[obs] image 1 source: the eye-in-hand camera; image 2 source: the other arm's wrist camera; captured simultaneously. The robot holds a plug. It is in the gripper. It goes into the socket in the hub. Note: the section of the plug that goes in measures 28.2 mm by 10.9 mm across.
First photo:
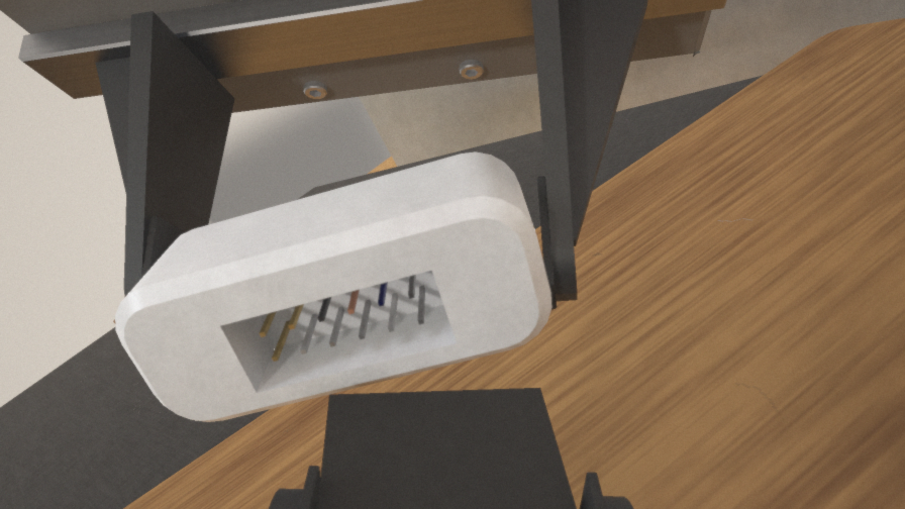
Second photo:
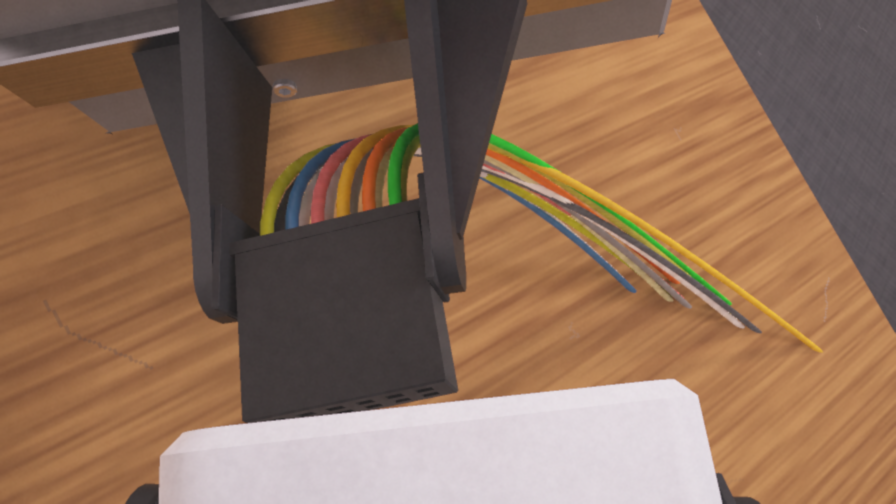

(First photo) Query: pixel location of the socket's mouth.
(339, 334)
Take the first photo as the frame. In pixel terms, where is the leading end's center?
(435, 418)
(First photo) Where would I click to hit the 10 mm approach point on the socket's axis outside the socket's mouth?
(327, 382)
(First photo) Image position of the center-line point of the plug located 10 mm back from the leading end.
(440, 478)
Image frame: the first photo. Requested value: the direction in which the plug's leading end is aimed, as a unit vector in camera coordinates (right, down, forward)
[-0.09, -0.52, 0.85]
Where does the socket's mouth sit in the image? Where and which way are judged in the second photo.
(431, 410)
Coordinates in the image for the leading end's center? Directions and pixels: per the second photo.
(355, 407)
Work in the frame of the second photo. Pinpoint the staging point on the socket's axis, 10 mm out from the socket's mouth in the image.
(422, 326)
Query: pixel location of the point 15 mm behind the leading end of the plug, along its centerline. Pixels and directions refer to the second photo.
(343, 306)
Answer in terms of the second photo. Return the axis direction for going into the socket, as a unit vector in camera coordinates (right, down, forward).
[0.11, 0.95, -0.29]
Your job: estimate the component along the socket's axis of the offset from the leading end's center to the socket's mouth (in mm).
2.3
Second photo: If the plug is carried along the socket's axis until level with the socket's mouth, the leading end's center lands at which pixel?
(356, 423)
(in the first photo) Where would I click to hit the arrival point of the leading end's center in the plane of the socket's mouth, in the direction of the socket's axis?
(435, 407)
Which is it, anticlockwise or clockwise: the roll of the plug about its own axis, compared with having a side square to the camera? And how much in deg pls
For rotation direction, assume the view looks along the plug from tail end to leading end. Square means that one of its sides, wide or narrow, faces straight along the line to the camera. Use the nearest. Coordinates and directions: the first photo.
5° clockwise
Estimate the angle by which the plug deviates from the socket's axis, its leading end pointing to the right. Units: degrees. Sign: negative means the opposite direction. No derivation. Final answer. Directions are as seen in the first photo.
-5
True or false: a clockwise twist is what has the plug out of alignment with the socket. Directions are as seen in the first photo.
True
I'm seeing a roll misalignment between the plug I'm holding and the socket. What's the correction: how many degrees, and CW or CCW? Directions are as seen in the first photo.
18° CCW
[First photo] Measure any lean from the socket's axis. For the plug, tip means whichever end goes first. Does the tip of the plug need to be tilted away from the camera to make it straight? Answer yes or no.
yes
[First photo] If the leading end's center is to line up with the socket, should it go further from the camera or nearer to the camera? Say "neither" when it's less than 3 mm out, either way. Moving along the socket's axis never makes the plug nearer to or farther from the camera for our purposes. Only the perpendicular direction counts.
nearer
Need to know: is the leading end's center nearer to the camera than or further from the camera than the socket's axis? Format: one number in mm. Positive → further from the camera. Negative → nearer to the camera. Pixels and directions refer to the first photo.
10.7
